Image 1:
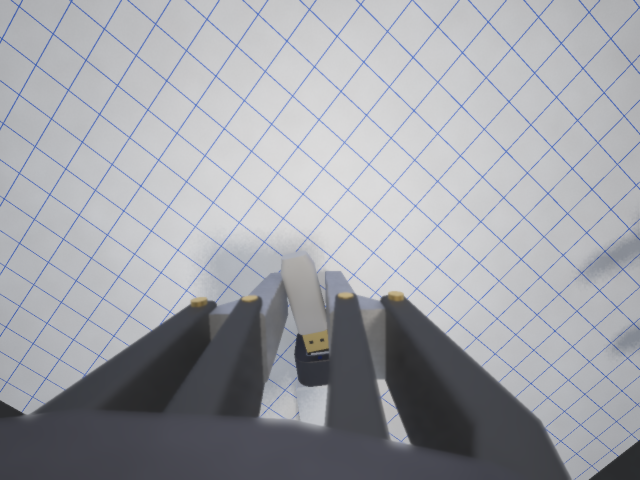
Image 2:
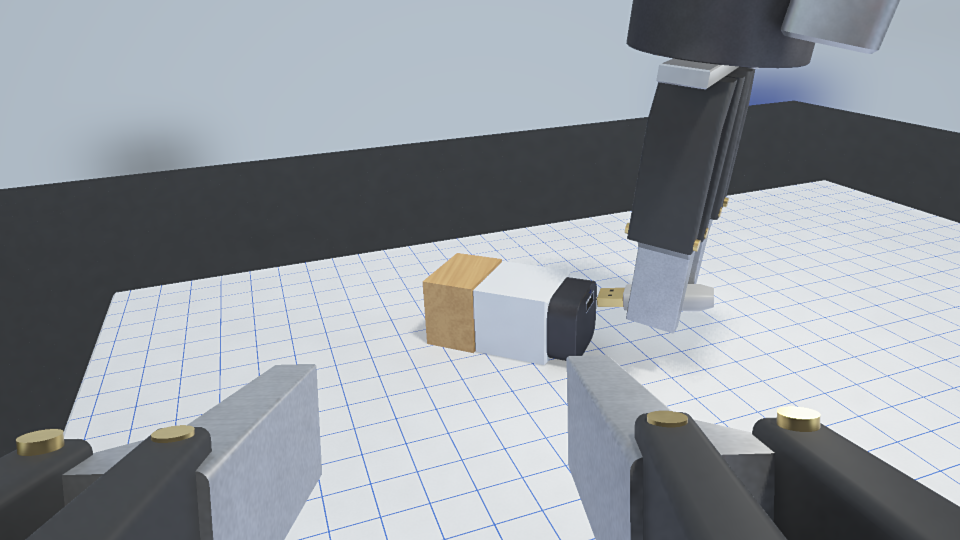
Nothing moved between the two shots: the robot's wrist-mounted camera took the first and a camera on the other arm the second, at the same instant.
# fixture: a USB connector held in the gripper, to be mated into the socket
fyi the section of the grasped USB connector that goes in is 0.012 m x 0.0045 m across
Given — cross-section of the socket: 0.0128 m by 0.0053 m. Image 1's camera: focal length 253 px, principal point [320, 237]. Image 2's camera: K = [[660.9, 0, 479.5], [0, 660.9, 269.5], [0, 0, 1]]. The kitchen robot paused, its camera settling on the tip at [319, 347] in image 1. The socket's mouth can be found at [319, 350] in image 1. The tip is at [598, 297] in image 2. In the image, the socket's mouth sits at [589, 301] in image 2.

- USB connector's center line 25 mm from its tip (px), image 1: [307, 304]
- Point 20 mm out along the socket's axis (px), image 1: [315, 315]
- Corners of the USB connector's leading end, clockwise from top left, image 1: [307, 346], [330, 341], [331, 348], [307, 352]
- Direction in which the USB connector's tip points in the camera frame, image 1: [0.21, 0.93, 0.31]
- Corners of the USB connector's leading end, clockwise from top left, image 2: [600, 287], [601, 296], [597, 307], [596, 298]
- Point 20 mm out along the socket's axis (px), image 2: [632, 308]
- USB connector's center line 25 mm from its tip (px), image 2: [654, 297]
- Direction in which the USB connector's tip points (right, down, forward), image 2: [-0.94, 0.01, 0.34]
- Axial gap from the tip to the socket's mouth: 4.2 mm
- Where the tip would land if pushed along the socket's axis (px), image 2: [590, 295]
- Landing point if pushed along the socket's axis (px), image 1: [320, 354]
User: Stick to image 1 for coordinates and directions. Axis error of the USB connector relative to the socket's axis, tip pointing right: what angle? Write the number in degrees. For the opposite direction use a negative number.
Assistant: 6
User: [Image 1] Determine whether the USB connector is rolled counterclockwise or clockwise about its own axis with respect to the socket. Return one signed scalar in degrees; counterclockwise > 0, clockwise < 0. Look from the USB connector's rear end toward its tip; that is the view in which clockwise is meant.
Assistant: 0
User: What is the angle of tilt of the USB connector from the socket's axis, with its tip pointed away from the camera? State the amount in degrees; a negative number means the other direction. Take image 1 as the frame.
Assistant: 6
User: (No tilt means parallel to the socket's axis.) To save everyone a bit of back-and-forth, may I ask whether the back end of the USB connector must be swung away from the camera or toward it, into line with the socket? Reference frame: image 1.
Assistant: Away
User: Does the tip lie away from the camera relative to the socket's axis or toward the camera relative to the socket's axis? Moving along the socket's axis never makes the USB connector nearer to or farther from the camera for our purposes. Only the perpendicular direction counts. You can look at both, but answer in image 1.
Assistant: Toward
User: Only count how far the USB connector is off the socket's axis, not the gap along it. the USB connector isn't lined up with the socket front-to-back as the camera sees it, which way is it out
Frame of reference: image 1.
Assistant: forward, toward the camera
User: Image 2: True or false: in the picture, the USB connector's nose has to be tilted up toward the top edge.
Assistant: True
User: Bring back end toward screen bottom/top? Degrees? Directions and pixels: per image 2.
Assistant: Toward screen bottom, 9°
